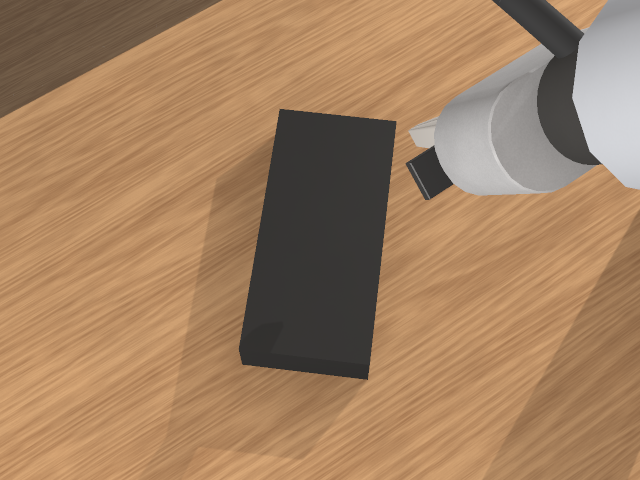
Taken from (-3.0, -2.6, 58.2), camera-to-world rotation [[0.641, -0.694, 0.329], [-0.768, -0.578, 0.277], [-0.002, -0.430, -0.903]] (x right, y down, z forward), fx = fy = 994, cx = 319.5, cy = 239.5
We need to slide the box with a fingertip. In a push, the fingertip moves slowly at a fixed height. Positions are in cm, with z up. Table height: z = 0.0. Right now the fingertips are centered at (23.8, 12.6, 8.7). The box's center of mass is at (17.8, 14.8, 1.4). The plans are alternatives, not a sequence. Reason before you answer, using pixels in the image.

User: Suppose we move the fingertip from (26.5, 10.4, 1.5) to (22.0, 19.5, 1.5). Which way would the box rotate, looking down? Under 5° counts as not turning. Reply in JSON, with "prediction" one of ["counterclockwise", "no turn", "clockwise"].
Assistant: Center of mass: (321, 238)
Path: (459, 184) to (307, 152)
Looking along the push, its line passes 5.9 cm right of the center of mass.
Pushing on the right turns it counterclockwise.
Answer: {"prediction": "counterclockwise"}

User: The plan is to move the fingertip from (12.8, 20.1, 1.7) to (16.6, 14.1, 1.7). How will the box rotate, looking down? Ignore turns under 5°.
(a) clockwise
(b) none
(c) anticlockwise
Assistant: Center of mass: (321, 238)
Path: (204, 243) to (318, 255)
Looking along the push, its line passes 1.3 cm right of the center of mass.
Pushing on the right turns it counterclockwise.
Answer: c

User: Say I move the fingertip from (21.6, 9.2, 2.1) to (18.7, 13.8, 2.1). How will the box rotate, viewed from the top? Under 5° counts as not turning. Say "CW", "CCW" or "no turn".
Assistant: Center of mass: (321, 238)
Path: (429, 243) to (342, 233)
Looking along the push, its line passes 0.2 cm right of the center of mass.
That leaves almost no lever to turn it.
Answer: no turn
